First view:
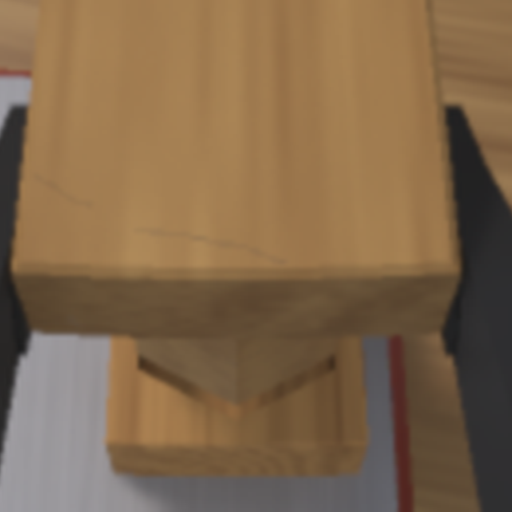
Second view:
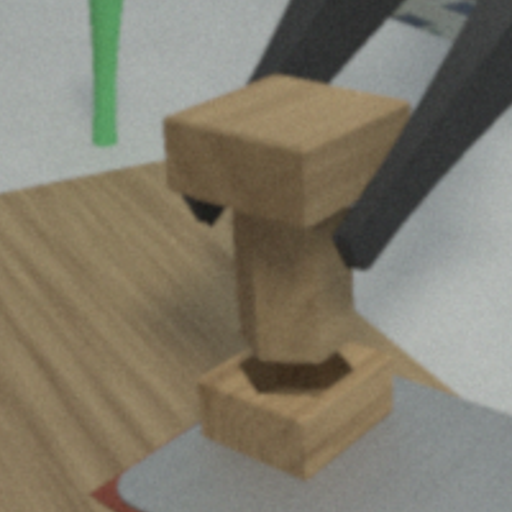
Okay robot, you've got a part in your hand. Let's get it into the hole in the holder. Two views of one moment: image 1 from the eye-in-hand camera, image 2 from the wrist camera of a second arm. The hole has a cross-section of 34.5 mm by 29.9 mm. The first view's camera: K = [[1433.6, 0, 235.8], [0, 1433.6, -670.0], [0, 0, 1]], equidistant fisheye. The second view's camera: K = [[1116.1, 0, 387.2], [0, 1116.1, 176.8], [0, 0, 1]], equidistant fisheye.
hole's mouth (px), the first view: [236, 321]
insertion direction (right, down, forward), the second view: [0.00, 0.93, 0.36]
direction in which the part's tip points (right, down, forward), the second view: [0.00, 0.93, 0.36]
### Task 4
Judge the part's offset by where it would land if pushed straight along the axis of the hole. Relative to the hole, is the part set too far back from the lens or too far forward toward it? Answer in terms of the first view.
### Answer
Too far forward toward the lens, 1.2 mm.
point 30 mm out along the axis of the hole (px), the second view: [291, 274]
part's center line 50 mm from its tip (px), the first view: [236, 163]
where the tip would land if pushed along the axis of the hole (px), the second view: [298, 365]
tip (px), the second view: [296, 336]
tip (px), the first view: [236, 306]
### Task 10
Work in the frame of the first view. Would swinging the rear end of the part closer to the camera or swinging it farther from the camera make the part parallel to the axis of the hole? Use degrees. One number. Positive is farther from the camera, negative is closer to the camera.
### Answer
0.0
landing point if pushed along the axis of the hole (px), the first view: [236, 328]
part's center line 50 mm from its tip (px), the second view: [289, 172]
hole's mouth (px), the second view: [295, 367]
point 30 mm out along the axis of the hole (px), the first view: [236, 249]
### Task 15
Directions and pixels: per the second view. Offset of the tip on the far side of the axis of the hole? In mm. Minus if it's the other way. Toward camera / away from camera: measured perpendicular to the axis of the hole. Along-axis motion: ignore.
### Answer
0.9
